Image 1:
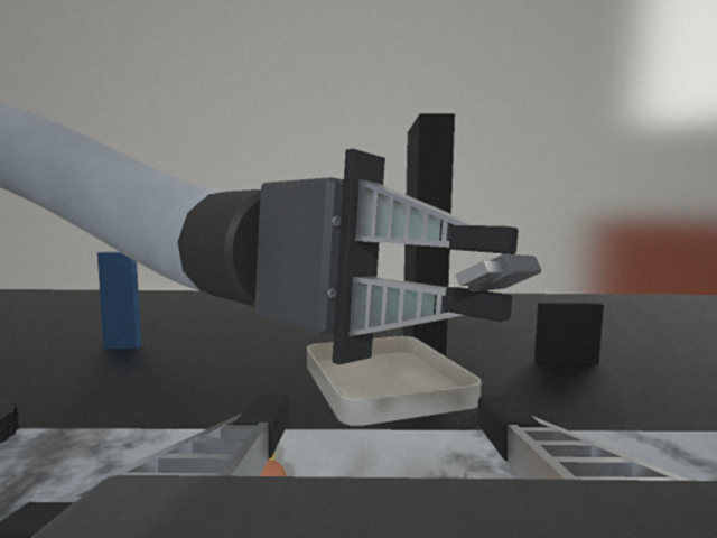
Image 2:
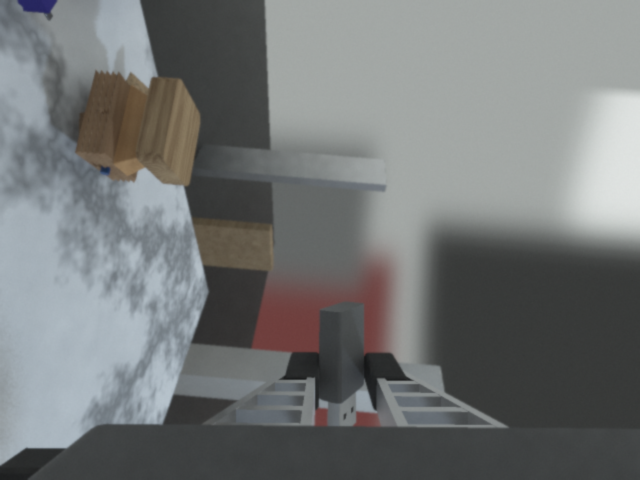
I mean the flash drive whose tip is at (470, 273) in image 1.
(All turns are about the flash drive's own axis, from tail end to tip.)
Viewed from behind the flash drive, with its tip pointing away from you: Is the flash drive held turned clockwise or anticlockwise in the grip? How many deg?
Clockwise, 30°
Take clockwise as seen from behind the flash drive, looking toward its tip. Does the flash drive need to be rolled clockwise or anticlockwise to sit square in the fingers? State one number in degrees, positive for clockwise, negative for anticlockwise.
-30
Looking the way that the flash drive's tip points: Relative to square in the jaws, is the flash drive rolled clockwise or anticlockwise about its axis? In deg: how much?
Clockwise, 30°
